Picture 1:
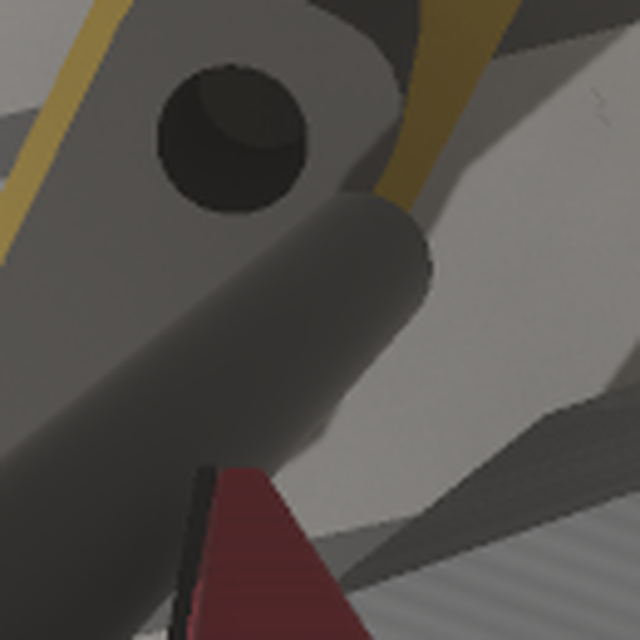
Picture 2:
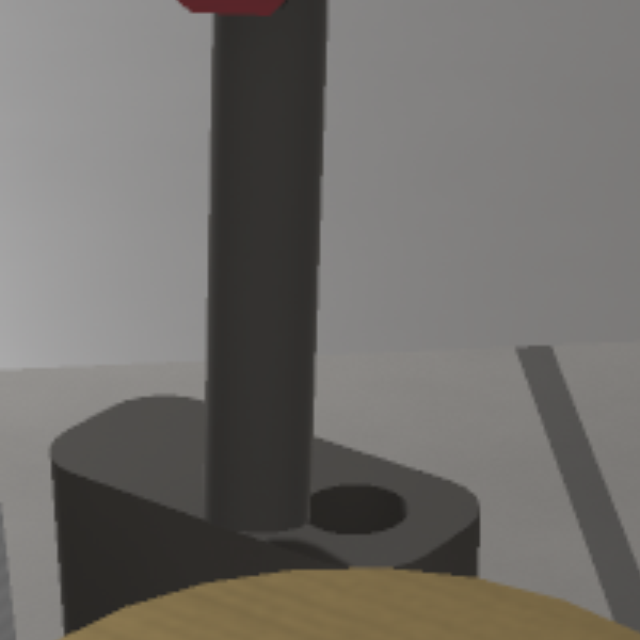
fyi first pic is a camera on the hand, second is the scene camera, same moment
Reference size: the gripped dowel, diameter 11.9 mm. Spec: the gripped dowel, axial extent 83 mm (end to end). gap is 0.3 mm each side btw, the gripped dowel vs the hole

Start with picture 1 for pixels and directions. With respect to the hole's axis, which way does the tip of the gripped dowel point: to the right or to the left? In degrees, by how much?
11.3° right

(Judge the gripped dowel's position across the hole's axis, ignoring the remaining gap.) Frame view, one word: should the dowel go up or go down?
up

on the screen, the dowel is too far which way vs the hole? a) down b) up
a

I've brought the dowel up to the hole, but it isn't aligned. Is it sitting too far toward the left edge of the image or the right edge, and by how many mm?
The right edge, 10.6 mm

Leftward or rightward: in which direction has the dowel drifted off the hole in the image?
Rightward
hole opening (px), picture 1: (232, 140)
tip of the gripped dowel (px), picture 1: (359, 265)
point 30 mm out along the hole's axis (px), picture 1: (182, 230)
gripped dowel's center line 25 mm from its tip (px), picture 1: (269, 351)
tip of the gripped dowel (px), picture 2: (256, 516)
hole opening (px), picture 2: (354, 509)
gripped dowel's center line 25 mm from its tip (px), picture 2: (262, 293)
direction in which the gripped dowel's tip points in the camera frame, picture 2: [-0.03, 0.93, 0.36]
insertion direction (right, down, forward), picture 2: [0.02, 0.84, 0.53]
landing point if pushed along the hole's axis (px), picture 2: (257, 546)
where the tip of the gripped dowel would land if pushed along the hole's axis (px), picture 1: (362, 252)
